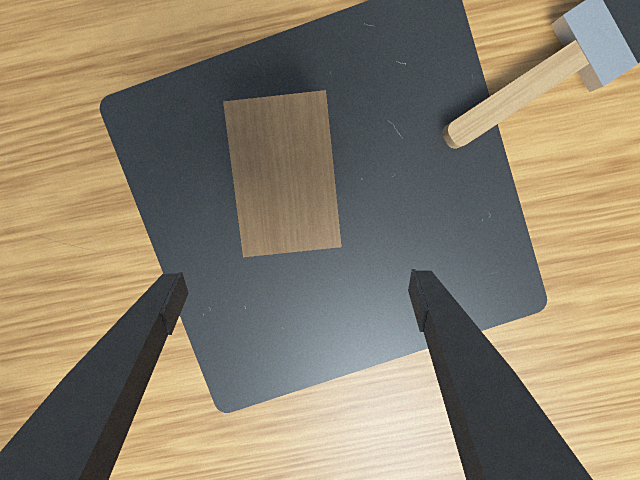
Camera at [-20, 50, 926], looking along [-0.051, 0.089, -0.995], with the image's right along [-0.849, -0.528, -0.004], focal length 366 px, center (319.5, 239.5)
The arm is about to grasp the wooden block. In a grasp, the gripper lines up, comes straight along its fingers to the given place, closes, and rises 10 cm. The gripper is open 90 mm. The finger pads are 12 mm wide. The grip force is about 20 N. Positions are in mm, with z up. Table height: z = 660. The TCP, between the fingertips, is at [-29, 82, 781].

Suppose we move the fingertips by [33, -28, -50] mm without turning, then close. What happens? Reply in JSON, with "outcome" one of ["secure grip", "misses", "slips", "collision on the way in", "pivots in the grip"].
{"outcome": "misses"}

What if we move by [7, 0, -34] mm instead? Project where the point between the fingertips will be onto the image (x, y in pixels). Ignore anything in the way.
[289, 258]

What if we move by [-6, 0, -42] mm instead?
[312, 269]

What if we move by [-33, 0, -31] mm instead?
[359, 302]

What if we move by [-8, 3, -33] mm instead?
[311, 280]

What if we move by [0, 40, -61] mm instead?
[268, 315]

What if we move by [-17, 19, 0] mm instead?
[307, 341]

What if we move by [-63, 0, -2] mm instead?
[427, 359]
